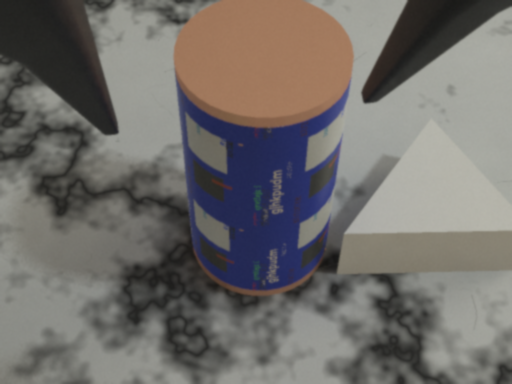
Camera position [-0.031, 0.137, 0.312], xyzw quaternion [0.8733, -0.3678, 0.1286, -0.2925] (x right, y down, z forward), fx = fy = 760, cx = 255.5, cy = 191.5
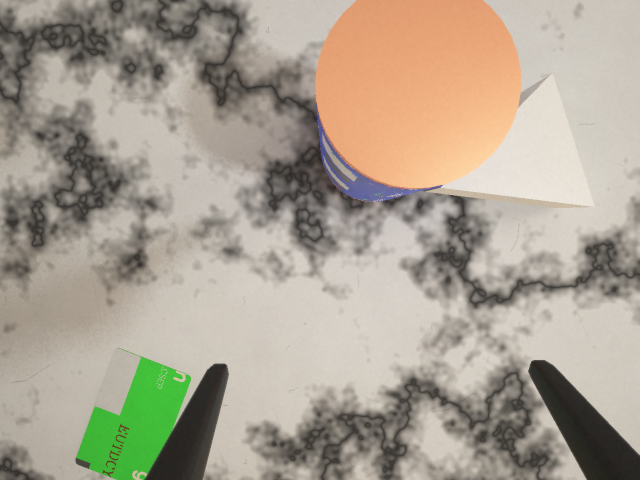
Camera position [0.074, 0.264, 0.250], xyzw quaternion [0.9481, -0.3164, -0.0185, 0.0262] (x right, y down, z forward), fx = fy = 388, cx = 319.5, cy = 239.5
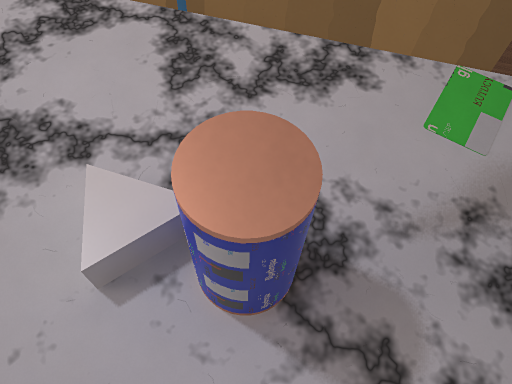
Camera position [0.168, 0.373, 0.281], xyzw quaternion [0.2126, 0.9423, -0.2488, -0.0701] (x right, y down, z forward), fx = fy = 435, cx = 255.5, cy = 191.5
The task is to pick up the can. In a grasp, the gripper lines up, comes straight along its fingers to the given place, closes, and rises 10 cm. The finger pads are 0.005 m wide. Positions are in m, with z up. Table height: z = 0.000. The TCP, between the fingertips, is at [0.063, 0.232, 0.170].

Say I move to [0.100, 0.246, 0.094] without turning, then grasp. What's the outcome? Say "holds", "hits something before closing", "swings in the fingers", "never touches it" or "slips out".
never touches it

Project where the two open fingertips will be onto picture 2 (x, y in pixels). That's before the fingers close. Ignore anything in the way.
[327, 214] and [485, 211]

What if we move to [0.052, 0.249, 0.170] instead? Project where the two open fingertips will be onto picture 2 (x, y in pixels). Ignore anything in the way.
[134, 337] and [434, 333]

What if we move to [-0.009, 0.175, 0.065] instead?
[236, 461] and [363, 460]
